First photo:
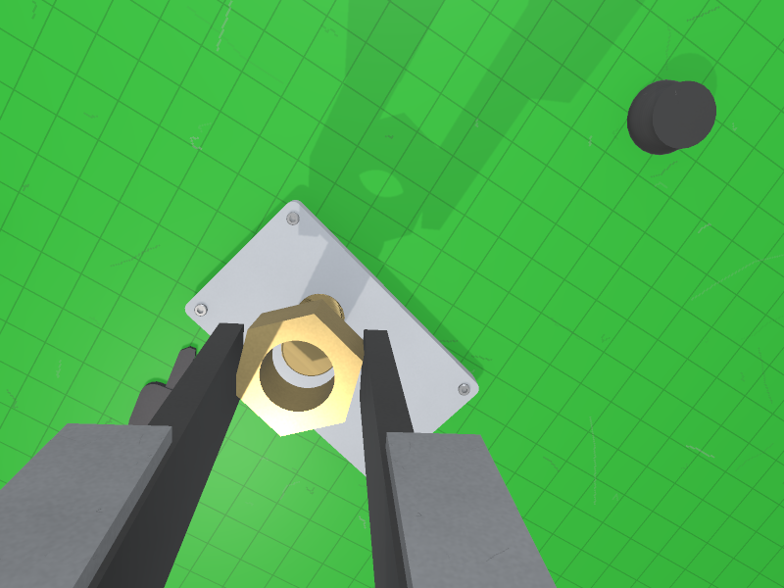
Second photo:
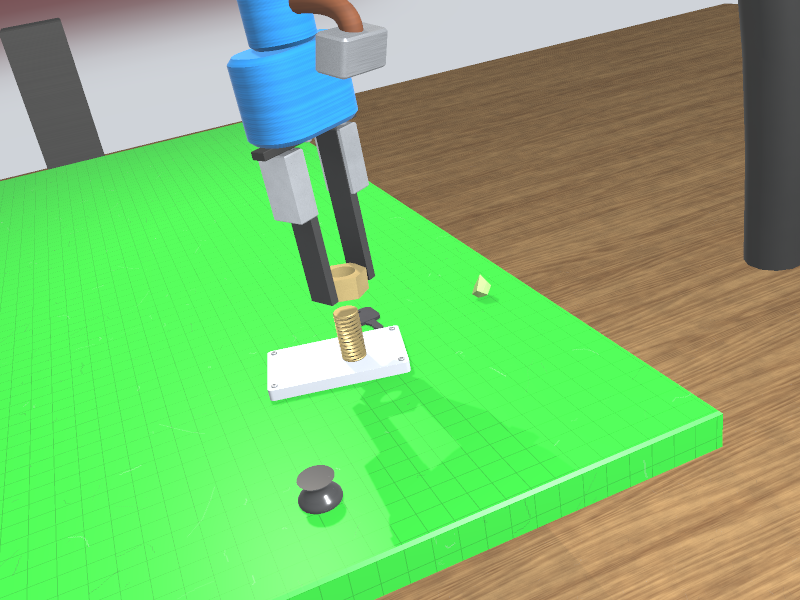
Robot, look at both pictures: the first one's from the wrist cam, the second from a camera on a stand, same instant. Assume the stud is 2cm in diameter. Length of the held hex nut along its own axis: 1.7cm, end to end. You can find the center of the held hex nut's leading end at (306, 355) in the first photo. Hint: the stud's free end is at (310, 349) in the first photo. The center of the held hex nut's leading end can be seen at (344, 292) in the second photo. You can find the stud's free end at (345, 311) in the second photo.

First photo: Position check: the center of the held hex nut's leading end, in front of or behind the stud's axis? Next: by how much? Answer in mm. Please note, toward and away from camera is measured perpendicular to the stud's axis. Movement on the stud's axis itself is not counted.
In front, 3.6 mm

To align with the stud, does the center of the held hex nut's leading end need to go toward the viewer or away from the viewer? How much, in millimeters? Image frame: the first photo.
Away, 3.6 mm

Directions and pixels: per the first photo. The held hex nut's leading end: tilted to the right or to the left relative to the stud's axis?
Right

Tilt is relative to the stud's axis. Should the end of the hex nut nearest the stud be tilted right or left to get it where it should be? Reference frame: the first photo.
left
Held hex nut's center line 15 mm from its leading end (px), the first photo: (298, 374)
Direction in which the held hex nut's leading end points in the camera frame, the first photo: [0.01, -0.23, 0.97]
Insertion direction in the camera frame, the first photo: [-0.05, -0.23, 0.97]
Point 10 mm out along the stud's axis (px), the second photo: (342, 299)
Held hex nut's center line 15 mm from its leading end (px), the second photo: (341, 274)
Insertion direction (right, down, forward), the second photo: [0.15, 0.89, 0.44]
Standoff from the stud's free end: 16.4 mm
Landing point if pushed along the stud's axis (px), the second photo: (348, 312)
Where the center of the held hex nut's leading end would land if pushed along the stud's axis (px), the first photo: (311, 339)
